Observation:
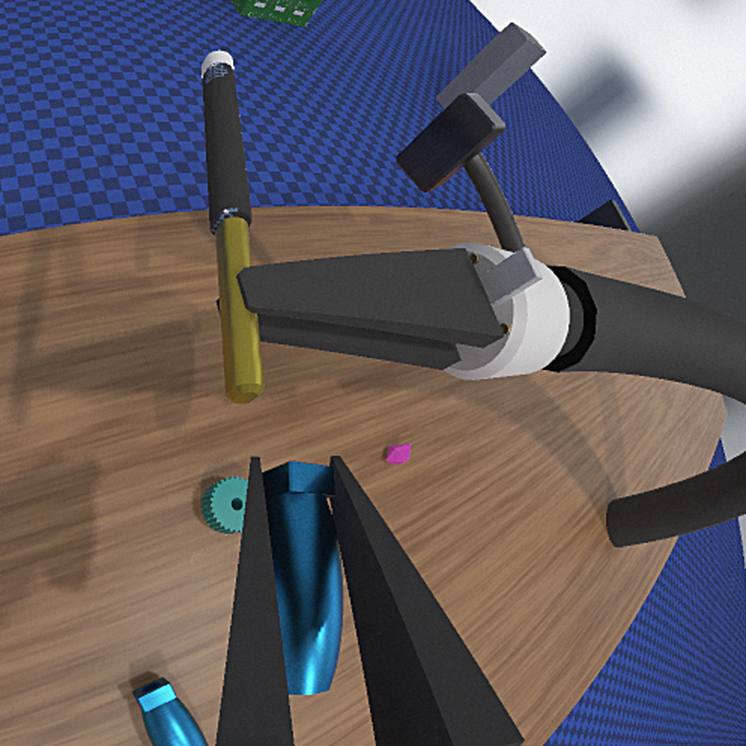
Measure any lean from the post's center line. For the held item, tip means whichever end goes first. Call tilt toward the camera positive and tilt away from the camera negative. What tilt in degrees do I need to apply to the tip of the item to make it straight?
+2°

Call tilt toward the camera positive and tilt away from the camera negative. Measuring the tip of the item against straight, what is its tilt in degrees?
-2°

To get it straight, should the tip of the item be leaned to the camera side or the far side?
Lean it 2° to the camera side.

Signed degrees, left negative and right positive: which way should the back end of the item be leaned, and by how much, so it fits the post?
+4°

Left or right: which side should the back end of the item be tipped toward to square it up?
Right

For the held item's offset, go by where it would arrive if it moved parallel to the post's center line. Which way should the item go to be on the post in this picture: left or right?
left

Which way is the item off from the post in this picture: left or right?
right

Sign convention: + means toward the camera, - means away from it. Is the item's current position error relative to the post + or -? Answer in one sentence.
The error is -.

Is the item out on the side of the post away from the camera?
Yes

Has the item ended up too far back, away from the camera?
Yes
